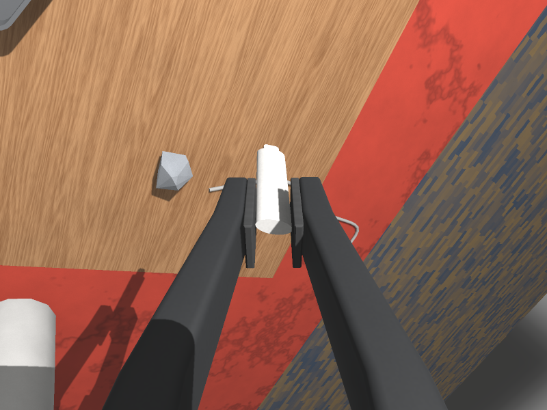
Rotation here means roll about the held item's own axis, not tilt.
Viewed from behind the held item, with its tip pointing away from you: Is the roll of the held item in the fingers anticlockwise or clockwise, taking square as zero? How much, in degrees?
14° clockwise
